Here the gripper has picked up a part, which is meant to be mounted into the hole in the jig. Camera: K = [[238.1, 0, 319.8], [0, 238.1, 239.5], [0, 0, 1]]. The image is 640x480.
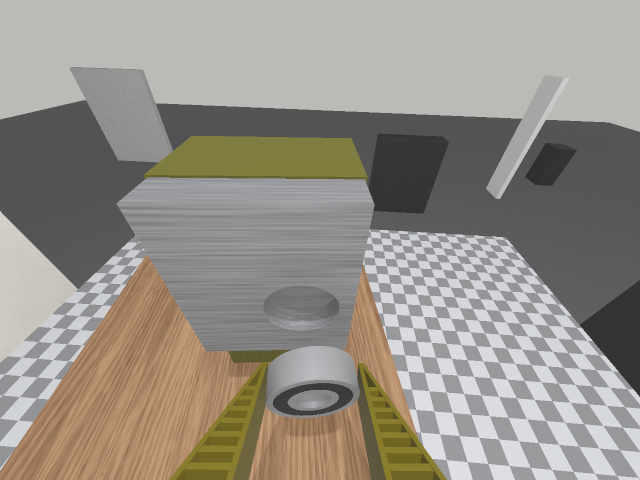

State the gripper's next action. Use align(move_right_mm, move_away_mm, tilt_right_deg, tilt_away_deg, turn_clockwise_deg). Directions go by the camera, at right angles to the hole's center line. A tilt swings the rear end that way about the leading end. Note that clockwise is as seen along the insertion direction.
align(-4.8, -4.5, -4, 3, 0)
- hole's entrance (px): (301, 310)
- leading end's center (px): (311, 369)
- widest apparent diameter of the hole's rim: 75 px
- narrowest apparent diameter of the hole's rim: 43 px
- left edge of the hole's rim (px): (263, 310)
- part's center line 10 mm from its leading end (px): (313, 395)
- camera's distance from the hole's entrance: 12.1 cm
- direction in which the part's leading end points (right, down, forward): [-0.10, -0.60, 0.80]
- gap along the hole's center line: 25 mm
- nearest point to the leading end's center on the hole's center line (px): (299, 364)
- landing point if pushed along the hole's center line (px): (311, 315)
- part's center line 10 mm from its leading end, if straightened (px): (311, 396)
